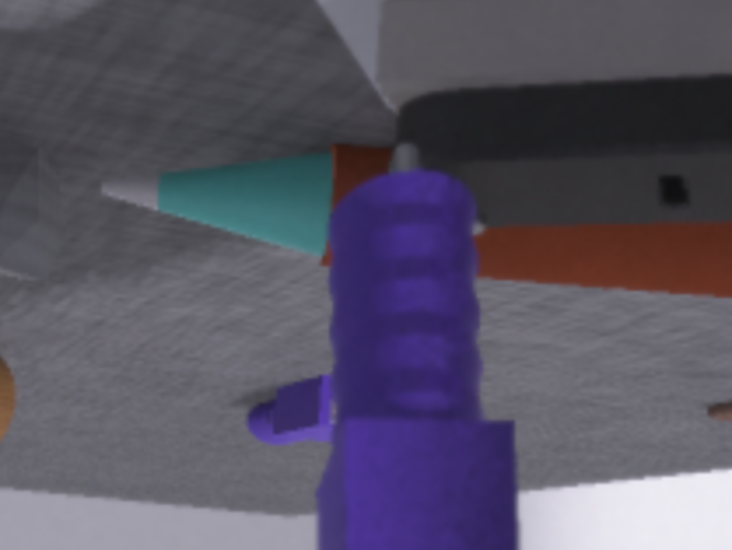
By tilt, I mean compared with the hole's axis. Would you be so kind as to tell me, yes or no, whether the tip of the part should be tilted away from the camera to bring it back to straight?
No
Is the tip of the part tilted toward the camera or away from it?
away
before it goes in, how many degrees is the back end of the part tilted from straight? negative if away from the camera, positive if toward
+12°
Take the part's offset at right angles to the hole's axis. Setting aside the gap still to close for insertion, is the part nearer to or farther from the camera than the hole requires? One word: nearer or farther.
nearer
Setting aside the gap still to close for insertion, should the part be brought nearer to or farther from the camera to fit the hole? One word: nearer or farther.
farther
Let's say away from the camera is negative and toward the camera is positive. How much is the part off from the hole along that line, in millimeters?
+16.1 mm
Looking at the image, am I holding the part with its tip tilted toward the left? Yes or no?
Yes
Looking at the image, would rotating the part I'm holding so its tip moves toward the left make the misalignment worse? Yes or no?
Yes
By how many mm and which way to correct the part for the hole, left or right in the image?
27.3 mm right
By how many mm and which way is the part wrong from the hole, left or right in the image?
27.3 mm left
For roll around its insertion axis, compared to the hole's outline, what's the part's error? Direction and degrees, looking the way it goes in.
Clockwise 22°
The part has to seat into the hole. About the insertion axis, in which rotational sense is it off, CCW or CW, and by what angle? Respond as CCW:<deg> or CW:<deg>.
CW:22
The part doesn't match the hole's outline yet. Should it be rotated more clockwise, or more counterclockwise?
It should be rotated more counterclockwise.
